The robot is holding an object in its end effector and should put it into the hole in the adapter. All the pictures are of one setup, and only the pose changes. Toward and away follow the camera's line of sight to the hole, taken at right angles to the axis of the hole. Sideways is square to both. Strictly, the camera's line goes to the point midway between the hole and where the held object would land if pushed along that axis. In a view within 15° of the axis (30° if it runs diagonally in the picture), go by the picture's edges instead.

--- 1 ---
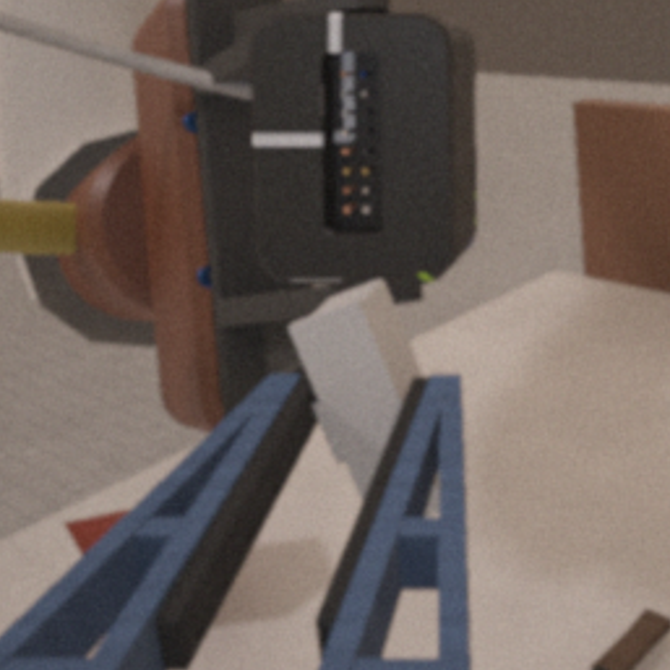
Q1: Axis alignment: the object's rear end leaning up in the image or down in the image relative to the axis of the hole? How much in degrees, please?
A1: down, 1°
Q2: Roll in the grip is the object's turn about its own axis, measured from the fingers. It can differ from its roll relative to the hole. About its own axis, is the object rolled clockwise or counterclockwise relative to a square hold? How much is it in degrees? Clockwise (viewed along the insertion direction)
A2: counterclockwise, 21°
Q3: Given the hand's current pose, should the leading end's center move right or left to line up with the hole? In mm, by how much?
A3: left, 9 mm

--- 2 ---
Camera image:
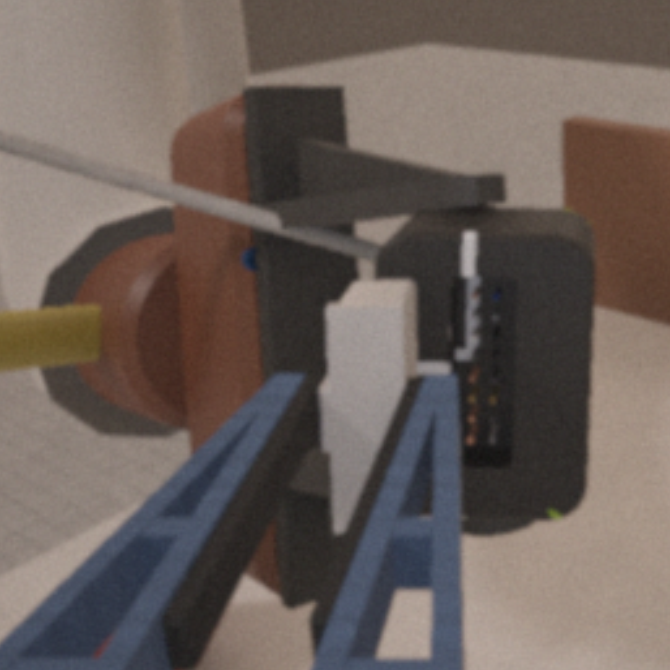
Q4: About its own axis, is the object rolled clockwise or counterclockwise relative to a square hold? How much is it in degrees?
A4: 0°
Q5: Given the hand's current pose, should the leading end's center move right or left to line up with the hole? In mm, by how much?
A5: right, 12 mm

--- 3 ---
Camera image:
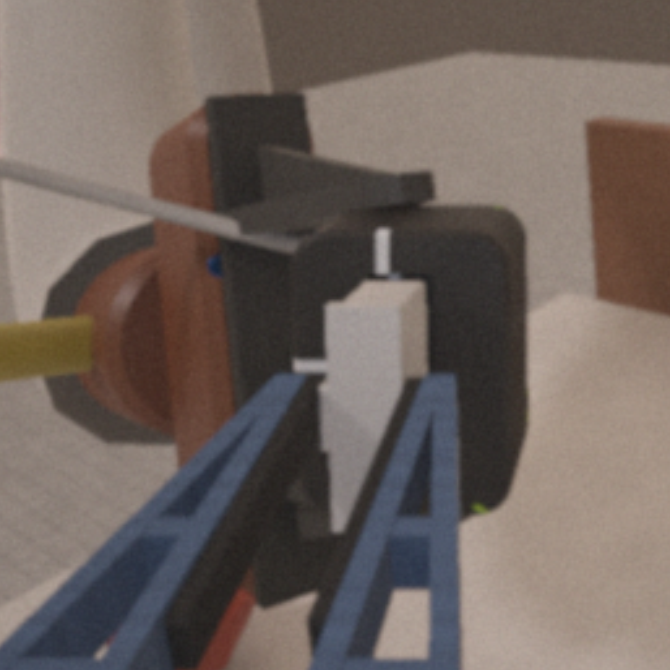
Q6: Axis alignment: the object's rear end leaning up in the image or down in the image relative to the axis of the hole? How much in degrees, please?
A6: 0°
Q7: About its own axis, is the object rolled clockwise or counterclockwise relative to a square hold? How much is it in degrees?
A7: 0°
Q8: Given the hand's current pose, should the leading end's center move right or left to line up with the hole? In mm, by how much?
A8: 0 mm

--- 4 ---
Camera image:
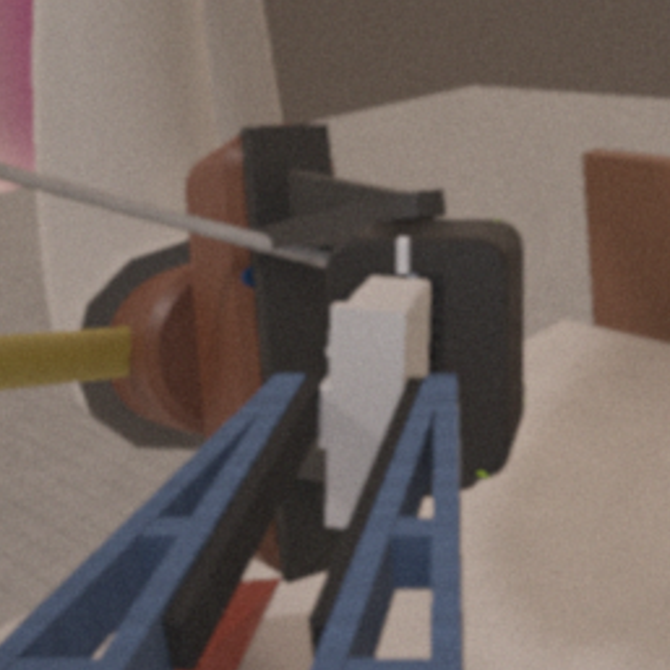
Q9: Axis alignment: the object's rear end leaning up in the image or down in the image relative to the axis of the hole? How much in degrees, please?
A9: down, 5°
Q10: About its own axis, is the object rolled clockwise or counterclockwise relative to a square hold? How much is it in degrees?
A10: clockwise, 4°
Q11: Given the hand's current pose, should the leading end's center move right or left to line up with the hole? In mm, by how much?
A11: left, 4 mm

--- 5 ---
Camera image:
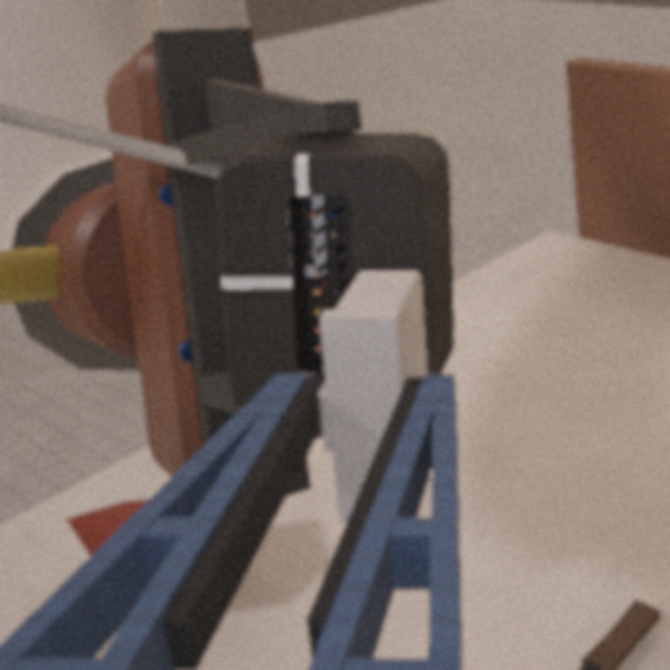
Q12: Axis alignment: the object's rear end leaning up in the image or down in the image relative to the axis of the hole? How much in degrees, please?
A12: down, 6°
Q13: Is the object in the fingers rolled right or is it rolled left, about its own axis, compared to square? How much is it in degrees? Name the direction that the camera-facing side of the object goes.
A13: 0°
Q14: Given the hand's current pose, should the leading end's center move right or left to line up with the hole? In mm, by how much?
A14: left, 14 mm

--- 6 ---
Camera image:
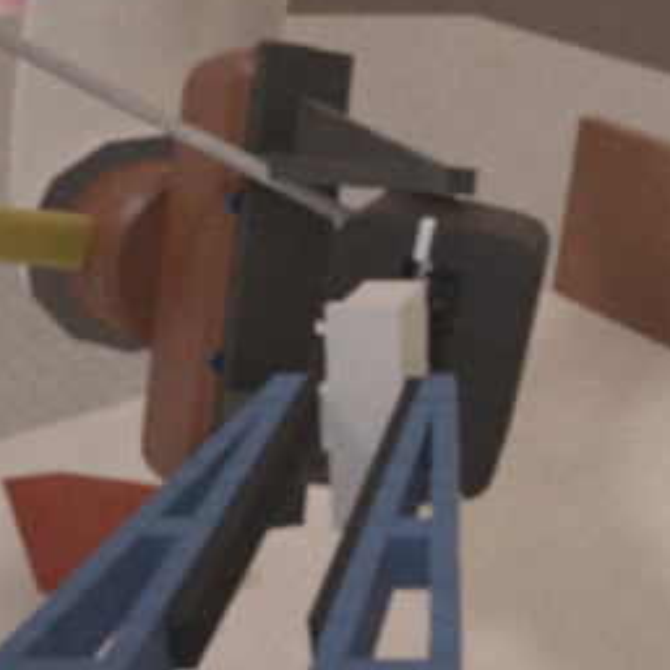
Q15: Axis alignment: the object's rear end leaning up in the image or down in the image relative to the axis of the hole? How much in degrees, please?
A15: 0°
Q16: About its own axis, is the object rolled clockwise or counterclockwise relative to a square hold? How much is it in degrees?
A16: 0°
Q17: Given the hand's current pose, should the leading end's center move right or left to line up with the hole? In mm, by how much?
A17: 0 mm

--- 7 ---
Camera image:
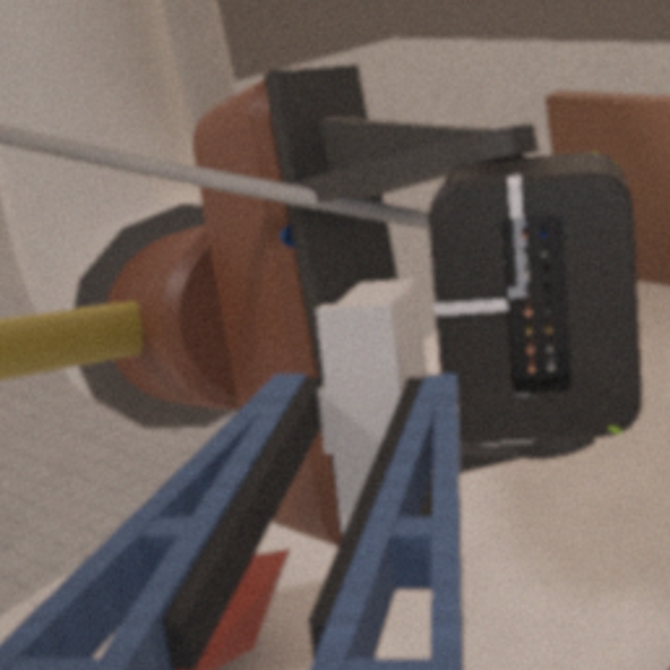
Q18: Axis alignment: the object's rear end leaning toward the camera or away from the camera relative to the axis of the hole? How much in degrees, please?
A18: 0°
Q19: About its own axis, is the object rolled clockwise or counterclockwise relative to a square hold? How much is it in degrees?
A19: counterclockwise, 5°
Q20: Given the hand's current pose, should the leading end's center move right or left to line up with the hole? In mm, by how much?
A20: right, 17 mm

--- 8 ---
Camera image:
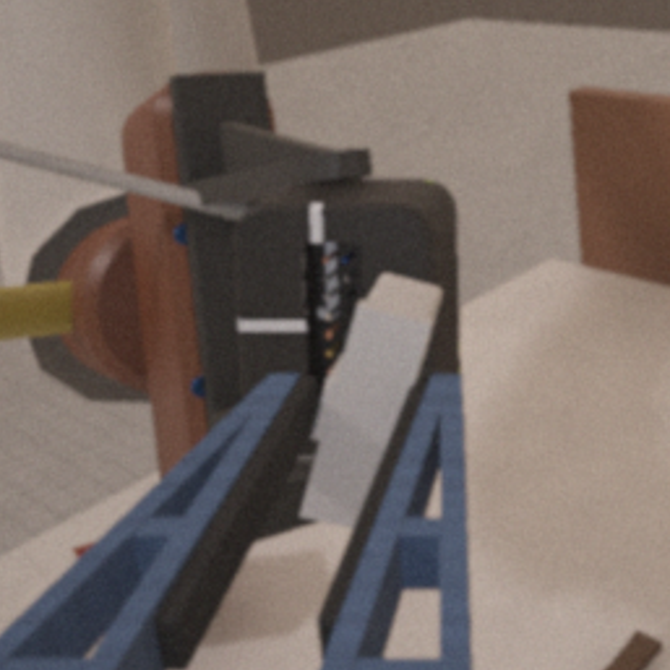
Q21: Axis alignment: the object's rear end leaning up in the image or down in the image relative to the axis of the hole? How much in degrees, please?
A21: down, 2°
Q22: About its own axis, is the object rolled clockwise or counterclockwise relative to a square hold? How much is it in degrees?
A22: clockwise, 17°
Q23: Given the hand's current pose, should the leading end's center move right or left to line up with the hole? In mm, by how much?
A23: left, 13 mm
